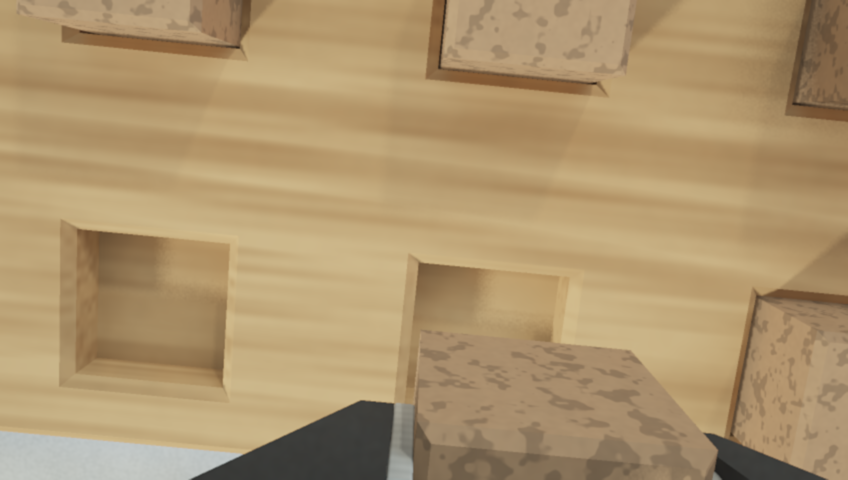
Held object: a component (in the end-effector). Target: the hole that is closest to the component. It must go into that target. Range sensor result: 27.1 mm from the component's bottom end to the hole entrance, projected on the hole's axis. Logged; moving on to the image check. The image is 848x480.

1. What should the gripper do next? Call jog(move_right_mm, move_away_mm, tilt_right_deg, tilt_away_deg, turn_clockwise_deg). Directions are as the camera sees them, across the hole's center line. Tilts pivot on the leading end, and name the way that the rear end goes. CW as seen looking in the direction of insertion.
jog(-0.2, 0.1, 0, 0, 0)
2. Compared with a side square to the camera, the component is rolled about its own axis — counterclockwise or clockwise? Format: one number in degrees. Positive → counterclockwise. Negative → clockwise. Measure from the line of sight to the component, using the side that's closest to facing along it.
-21
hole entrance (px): [486, 345]
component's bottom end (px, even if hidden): [511, 433]
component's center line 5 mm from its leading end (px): [518, 458]
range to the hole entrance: 9.7 cm
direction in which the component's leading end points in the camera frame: [0.01, -0.17, 0.98]
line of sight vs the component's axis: 26 degrees
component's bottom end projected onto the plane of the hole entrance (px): [487, 344]
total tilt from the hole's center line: 0 degrees
